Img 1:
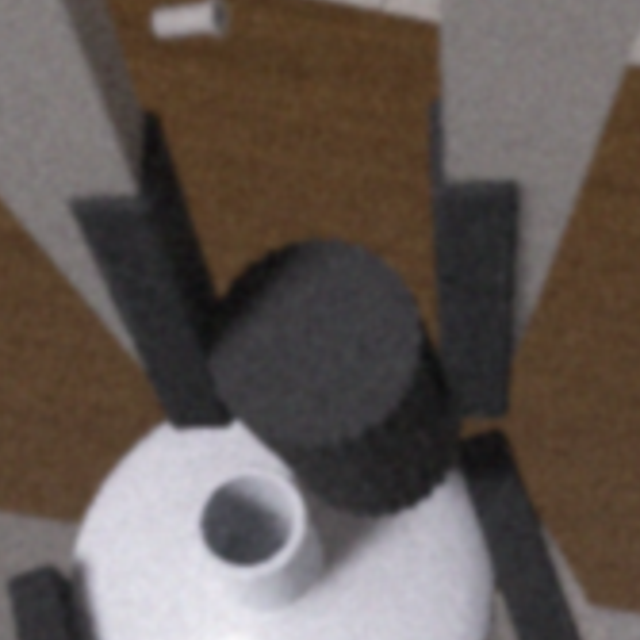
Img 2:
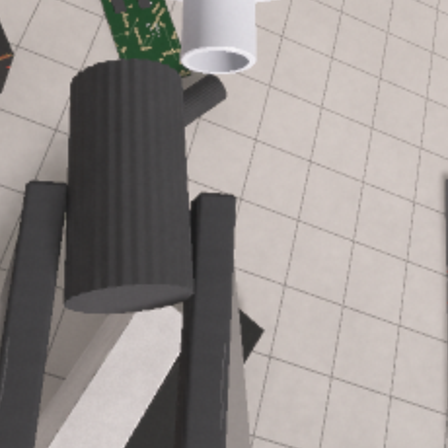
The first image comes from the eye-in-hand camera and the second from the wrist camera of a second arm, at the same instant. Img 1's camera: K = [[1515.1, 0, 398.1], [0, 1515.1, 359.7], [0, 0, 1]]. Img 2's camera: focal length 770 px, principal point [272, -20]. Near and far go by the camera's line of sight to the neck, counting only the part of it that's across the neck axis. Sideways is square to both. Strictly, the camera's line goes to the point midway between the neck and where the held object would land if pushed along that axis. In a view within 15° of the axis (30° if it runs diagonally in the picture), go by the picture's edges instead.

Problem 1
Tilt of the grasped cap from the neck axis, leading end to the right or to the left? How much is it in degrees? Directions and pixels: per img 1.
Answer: 6.4 degrees right

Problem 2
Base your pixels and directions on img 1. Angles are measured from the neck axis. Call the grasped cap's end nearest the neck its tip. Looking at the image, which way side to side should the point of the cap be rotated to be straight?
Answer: Left

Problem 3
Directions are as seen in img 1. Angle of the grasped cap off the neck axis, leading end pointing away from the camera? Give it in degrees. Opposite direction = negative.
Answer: 6.4

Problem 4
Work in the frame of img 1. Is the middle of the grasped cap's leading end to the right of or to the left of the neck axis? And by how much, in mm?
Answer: 13.5 mm right

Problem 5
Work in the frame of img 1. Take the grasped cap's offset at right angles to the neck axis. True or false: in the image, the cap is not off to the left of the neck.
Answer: True

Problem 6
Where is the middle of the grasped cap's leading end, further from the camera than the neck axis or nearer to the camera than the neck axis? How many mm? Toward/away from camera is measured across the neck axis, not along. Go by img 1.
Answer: 2.8 mm further

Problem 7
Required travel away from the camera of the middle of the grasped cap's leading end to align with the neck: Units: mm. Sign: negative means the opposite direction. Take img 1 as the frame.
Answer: -2.8
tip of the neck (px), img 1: [247, 520]
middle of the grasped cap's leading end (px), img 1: [375, 432]
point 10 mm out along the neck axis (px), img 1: [227, 483]
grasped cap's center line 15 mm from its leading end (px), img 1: [347, 390]
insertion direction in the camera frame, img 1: [0.08, 0.41, 0.91]
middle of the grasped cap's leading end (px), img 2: [127, 84]
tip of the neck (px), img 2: [218, 61]
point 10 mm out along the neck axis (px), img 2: [216, 132]
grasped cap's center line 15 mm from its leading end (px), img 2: [128, 186]
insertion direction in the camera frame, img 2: [-0.01, -0.90, 0.44]
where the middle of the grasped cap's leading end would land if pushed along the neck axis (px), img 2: [127, 72]
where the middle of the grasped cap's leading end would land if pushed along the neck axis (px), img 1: [377, 439]
